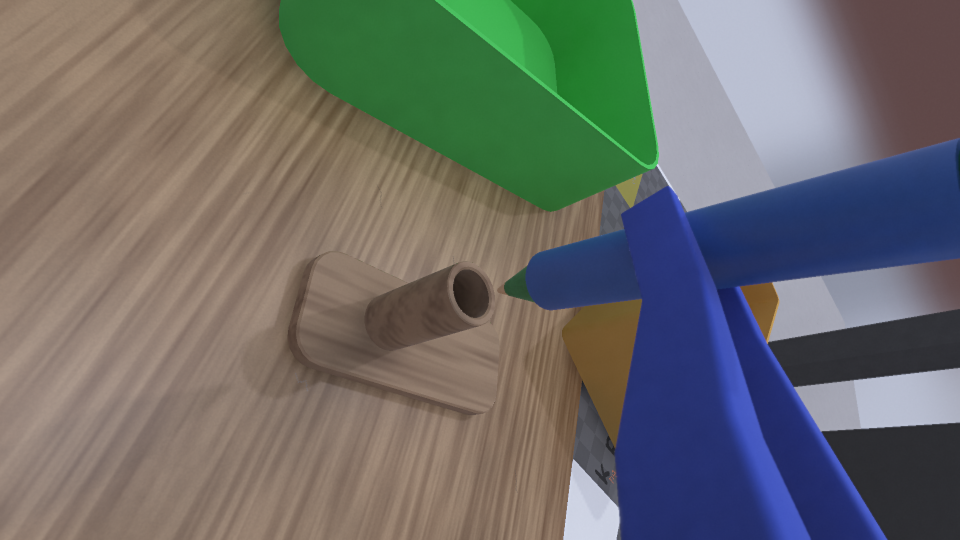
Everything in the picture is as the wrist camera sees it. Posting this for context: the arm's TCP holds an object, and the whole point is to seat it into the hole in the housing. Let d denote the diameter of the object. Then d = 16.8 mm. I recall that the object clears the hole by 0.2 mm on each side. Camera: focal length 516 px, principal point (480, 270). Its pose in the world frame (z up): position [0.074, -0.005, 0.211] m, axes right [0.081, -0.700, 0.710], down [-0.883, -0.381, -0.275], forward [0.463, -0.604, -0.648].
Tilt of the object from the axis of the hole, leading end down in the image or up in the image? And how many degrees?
4 degrees up

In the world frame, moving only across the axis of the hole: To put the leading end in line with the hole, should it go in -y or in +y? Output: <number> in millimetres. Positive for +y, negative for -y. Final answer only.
-2

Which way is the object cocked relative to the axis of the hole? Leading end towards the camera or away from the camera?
away

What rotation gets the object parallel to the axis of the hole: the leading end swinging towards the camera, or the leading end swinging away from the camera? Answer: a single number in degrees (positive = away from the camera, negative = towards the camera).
-14

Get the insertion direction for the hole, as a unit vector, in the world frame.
[0.00, 0.00, -1.00]

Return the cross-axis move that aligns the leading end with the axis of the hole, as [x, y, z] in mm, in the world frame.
[4.0, -2.3, 0.0]

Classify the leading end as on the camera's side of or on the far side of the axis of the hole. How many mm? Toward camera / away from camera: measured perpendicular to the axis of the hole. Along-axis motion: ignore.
4 mm to the camera's side

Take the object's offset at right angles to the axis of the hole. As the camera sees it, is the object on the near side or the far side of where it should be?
the near side

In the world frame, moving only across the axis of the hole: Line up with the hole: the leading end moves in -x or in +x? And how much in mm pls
4 mm +x

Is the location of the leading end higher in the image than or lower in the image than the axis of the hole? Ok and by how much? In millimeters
2 mm lower

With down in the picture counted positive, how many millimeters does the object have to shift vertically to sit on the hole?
-2 mm

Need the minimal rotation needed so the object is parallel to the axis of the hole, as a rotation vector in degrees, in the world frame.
[9, 12, 0]
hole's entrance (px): (473, 292)
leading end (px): (499, 290)
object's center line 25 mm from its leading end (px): (552, 279)
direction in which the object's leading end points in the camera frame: [-0.56, 0.15, 0.81]
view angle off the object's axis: 37 degrees
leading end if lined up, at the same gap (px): (504, 281)
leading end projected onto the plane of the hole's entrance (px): (467, 301)
